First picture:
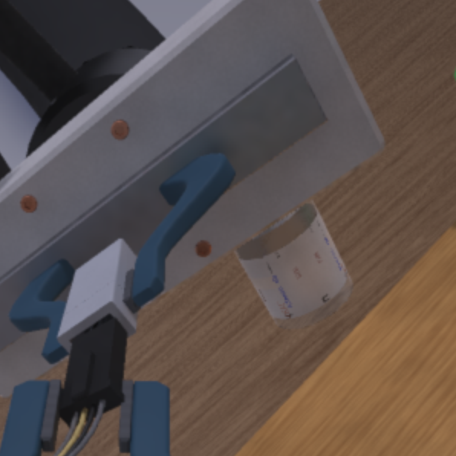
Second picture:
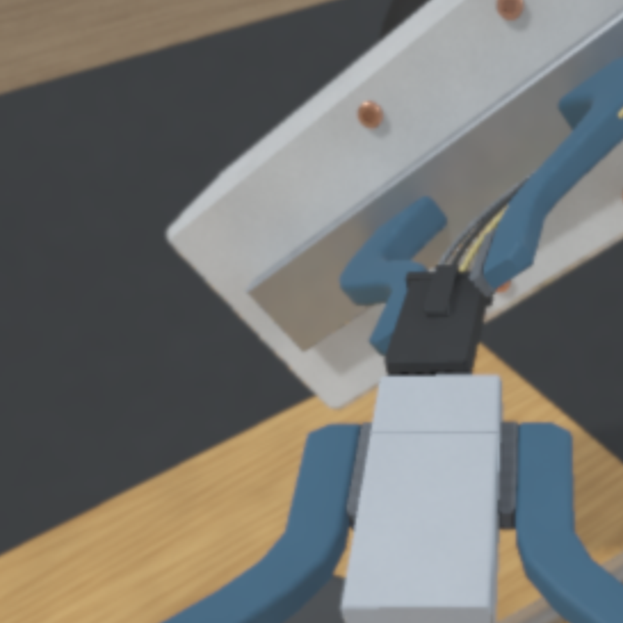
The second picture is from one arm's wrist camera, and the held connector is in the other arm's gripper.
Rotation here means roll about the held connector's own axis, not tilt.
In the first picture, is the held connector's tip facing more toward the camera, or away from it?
Away

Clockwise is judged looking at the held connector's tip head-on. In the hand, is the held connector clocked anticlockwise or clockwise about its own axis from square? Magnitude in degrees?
32 degrees clockwise

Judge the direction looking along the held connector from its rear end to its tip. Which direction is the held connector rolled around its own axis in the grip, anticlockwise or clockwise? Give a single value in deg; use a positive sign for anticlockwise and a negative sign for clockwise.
32
